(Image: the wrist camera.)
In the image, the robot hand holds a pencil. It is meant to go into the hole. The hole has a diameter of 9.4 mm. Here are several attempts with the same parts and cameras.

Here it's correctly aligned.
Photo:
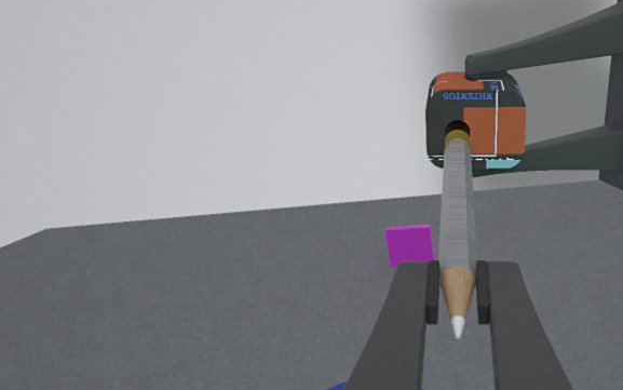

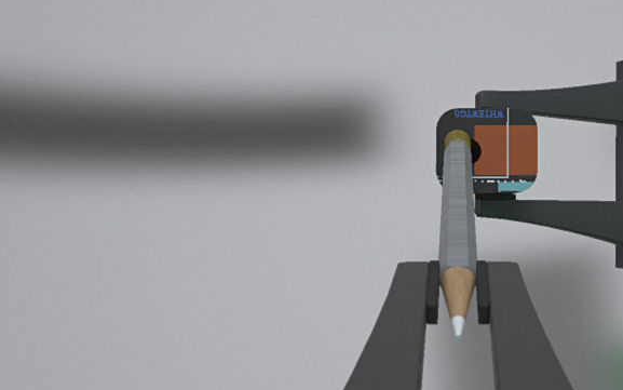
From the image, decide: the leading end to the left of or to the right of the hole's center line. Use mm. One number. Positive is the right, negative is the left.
-3.8
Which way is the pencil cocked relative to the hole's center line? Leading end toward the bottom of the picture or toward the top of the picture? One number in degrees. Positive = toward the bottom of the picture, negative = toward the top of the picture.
-25
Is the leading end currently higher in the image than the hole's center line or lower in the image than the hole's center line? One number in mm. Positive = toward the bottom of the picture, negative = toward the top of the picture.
-3.3
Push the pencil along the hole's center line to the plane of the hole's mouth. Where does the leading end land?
[457, 142]
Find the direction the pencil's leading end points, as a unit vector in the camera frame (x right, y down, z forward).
[0.01, -0.42, 0.91]

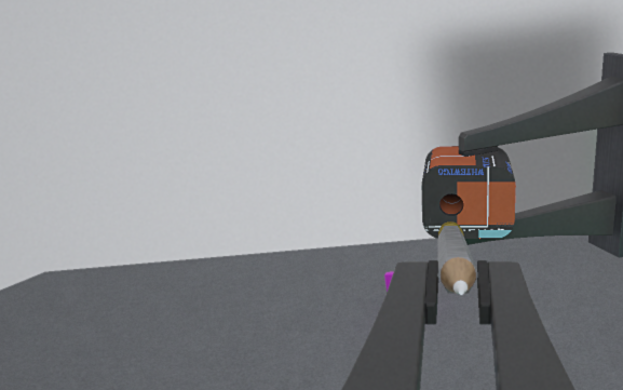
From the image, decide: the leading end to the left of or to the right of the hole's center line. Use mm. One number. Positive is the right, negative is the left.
-0.1
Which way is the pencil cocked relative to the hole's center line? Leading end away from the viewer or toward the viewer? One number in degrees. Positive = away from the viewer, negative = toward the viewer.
18
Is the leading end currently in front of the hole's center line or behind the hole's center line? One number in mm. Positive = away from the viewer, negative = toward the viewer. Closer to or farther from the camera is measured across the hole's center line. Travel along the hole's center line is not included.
4.2
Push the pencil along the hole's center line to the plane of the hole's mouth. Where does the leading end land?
[450, 214]
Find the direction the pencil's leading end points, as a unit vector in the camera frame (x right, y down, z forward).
[-0.02, -0.04, 1.00]
